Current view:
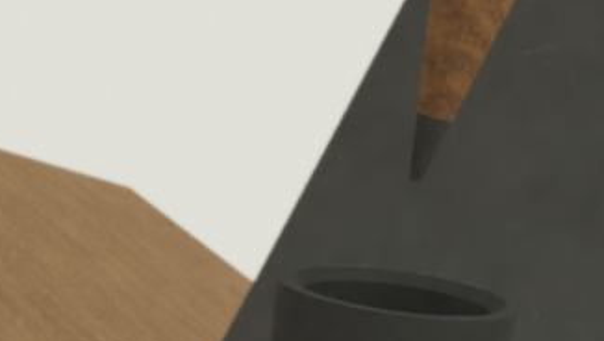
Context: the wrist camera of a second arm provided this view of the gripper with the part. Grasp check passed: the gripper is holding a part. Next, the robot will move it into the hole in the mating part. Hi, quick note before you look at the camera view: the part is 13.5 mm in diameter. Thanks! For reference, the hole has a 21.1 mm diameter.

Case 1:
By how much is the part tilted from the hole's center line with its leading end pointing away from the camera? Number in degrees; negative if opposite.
5
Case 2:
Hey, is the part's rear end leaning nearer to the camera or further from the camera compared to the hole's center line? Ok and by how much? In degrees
Nearer, 5°
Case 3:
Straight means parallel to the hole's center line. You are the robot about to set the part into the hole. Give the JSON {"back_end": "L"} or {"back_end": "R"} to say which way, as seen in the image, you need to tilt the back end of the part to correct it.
{"back_end": "L"}
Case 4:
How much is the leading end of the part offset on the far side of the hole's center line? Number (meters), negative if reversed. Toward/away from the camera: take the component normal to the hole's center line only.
0.006
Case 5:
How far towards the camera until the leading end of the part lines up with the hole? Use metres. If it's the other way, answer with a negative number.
0.006
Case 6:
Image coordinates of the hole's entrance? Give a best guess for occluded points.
[398, 289]
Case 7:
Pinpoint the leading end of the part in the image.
[414, 180]
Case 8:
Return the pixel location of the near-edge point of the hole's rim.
[395, 308]
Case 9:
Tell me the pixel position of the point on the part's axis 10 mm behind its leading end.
[442, 89]
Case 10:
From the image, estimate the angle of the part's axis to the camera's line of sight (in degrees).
81°
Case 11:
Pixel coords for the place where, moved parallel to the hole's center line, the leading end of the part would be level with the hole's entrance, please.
[399, 279]
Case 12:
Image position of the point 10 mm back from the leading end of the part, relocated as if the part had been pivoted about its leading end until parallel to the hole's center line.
[429, 86]
